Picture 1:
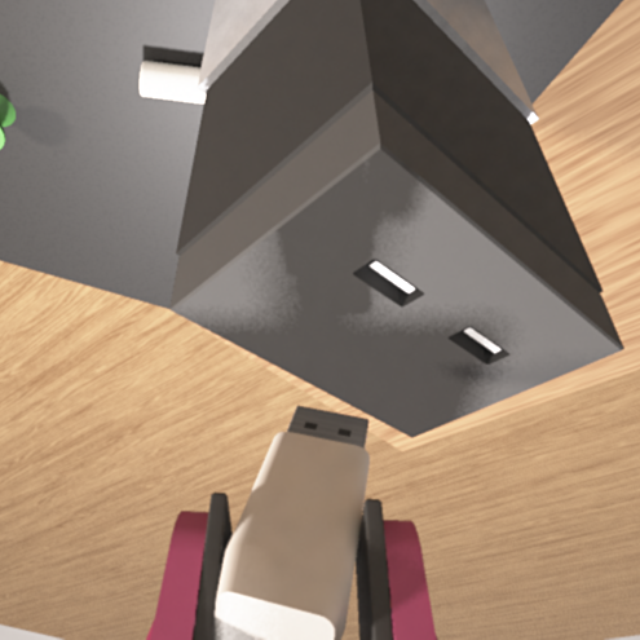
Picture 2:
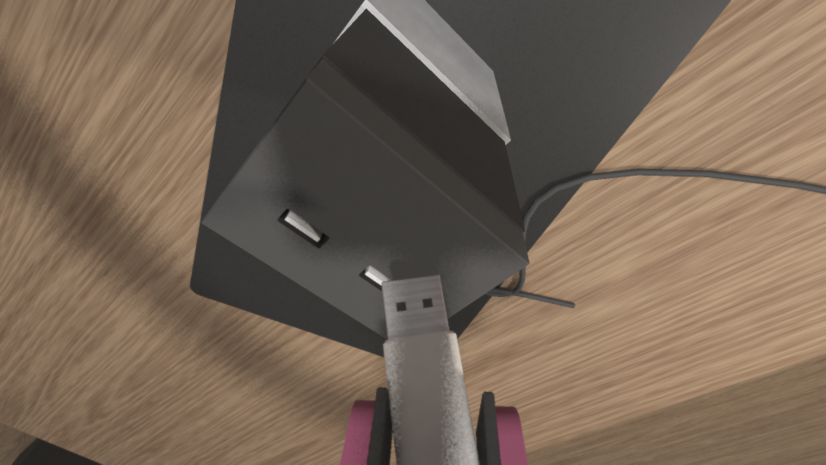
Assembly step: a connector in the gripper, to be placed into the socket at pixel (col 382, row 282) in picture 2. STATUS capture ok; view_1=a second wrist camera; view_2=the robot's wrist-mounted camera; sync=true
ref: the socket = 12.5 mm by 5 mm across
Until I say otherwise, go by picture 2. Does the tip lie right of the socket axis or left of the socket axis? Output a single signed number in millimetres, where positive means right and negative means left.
+6.3
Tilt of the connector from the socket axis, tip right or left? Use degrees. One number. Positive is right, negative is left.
-16
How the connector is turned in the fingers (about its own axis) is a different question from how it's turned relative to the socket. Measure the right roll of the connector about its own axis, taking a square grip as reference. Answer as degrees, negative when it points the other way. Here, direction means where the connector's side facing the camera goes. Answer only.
+4
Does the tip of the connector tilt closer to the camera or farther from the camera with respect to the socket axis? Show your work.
If it were straight, the connector would be seen about 43° from end-on
It's seen about 73° from end-on
Its tail end leans 73 - 43 = 30° farther from the camera, so its tip points closer to the camera
So: Closer
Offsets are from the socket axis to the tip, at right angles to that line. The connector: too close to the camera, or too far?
Too close
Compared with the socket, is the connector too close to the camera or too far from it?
Too close
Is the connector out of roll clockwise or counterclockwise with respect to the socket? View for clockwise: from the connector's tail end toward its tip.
Counterclockwise
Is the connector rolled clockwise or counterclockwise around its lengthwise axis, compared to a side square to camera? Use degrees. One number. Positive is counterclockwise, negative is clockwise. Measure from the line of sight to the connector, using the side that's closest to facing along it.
-3
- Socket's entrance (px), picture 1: [389, 283]
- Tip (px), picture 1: [331, 423]
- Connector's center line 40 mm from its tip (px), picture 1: [276, 619]
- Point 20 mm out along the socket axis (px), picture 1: [403, 391]
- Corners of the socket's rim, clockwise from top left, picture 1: [351, 273], [375, 258], [425, 294], [402, 307]
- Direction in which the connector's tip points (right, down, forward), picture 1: [0.24, -0.28, 0.93]
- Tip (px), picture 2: [410, 280]
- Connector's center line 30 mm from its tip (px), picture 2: [433, 439]
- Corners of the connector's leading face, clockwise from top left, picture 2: [381, 281], [439, 273], [437, 280], [382, 287]
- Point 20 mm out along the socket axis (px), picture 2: [370, 344]
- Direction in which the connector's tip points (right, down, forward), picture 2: [-0.14, -0.91, 0.39]
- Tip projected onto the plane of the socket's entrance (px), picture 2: [415, 234]
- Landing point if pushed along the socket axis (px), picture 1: [328, 342]
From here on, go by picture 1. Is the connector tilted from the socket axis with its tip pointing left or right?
Right
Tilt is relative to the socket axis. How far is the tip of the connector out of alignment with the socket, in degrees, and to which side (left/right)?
7 degrees, right
